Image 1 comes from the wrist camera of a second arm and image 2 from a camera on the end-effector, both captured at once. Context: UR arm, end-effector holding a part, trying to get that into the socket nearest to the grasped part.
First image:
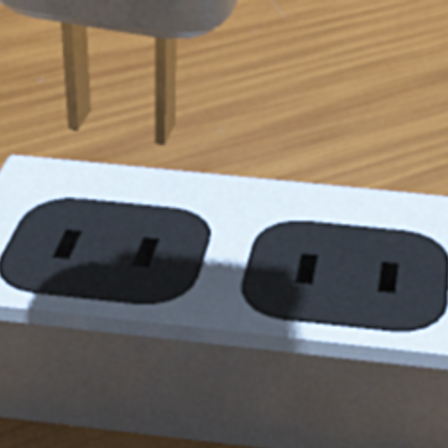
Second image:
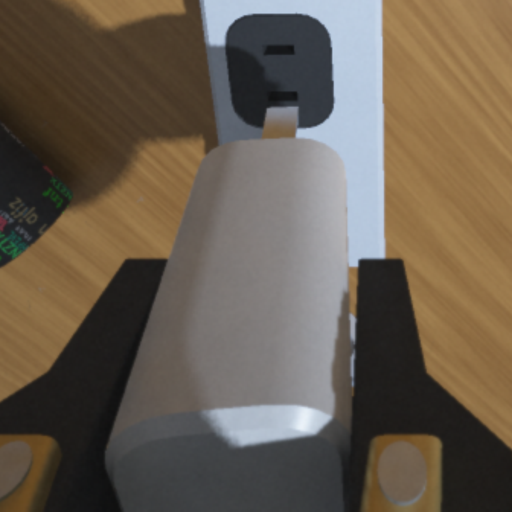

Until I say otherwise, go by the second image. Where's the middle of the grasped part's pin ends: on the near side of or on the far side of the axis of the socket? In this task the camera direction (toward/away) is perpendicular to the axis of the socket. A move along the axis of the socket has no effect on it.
Far side

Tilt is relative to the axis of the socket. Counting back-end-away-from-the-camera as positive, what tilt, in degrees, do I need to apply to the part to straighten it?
-2.4 degrees

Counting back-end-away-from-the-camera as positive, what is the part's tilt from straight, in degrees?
2.4 degrees

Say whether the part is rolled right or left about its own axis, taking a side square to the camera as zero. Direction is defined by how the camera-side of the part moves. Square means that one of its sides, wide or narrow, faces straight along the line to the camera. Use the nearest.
Left

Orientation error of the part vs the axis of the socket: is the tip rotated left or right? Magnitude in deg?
Left, 5.4°

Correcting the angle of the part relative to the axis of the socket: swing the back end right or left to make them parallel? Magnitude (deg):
Left, 5.4°

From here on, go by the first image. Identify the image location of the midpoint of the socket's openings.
(106, 248)

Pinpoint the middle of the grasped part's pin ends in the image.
(122, 128)

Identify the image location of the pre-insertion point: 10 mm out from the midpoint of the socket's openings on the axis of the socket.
(98, 192)

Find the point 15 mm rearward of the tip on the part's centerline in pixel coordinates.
(119, 22)

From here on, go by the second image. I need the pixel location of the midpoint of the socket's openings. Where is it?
(280, 73)

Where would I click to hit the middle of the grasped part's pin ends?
(285, 133)

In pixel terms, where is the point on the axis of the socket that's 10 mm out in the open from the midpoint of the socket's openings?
(272, 96)

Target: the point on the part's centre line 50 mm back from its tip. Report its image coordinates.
(249, 410)

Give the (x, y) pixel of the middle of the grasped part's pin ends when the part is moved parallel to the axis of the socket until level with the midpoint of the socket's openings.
(298, 86)

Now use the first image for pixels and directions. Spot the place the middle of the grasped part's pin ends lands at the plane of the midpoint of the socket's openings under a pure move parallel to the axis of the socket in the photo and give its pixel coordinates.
(135, 235)
